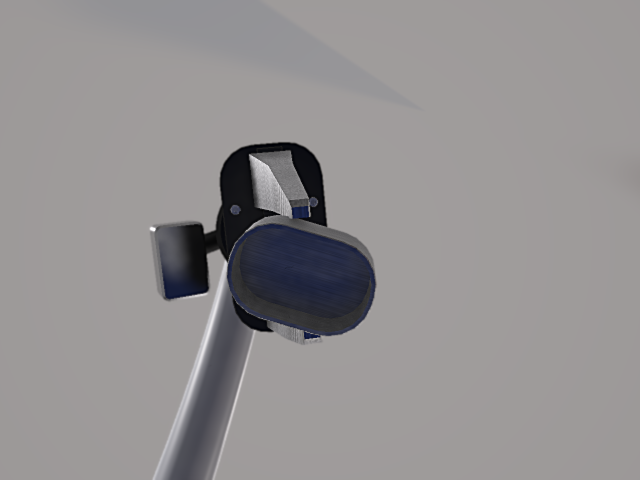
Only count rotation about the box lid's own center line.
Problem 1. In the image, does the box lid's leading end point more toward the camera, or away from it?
toward
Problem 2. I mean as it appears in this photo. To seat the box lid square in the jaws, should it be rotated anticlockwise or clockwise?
anticlockwise
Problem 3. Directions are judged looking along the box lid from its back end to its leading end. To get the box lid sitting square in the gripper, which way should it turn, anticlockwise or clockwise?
clockwise
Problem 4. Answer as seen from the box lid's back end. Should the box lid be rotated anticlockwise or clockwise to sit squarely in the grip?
clockwise
